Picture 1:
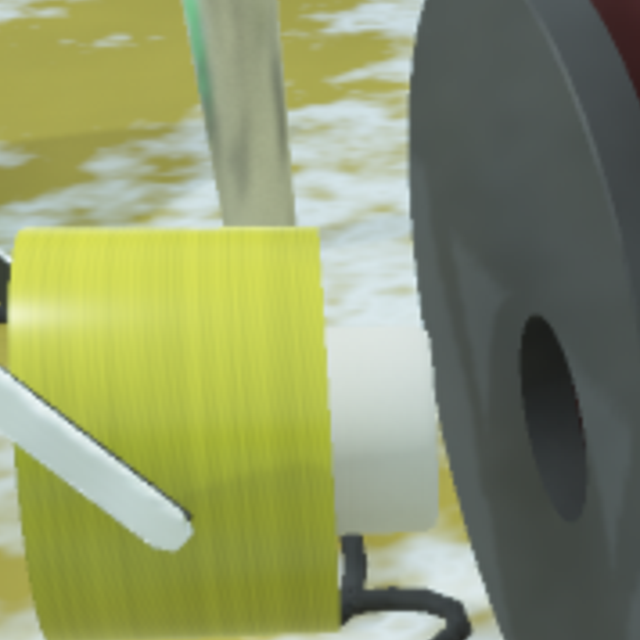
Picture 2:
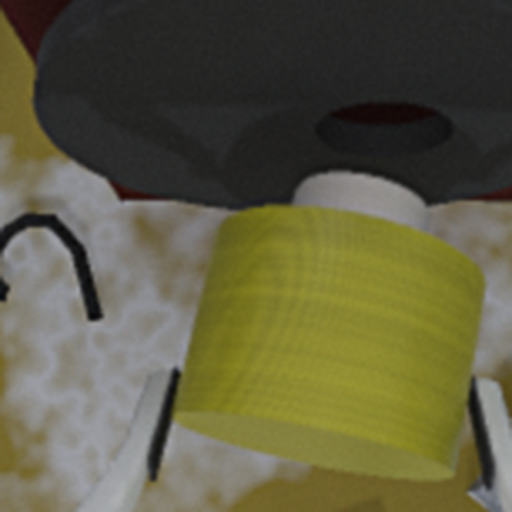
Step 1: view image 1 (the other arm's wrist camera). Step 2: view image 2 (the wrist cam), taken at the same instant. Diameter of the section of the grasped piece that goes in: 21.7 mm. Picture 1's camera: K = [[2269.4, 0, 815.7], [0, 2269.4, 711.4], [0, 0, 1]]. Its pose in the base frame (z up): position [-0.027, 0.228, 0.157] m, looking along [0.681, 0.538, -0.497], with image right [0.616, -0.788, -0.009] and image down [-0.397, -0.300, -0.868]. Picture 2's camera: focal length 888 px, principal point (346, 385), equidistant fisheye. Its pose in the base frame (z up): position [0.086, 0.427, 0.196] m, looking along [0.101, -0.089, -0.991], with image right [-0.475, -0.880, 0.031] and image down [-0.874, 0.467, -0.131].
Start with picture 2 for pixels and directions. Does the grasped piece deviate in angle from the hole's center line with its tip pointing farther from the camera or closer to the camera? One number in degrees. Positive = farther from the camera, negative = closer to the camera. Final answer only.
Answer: 5

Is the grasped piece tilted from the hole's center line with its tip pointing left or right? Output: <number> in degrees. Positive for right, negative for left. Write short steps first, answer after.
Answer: Tip at (363, 202)
30 mm back along its center line: (325, 385)
If it were straight, that would be at (364, 391)
The difference has a component of 39.1 px left
At about 6.66 px/mm, that's 39.1 / 6.66 = 5.9 mm
Its tail end leans asin(5.9 / 30) = 11° that way, so its tip points right
So: 11

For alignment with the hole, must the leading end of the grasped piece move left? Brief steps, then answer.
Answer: Tip at (363, 202), hole at (384, 131)
Gap along the axis ≈ 12.4 mm
Pushed straight in, it lands at (362, 131)
Its miss has a component of 21.9 px left
Scale that way ≈ 6.18 px/mm
Offset = 21.9 / 6.18 = 3.5 mm
So: No
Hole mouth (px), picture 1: (552, 419)
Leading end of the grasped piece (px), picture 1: (431, 429)
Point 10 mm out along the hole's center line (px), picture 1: (461, 435)
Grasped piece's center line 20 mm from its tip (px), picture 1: (237, 434)
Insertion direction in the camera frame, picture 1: [0.91, -0.21, 0.35]
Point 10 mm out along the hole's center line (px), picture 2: (385, 188)
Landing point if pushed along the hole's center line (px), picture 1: (542, 410)

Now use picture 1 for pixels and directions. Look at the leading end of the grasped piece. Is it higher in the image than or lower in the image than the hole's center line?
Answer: Higher
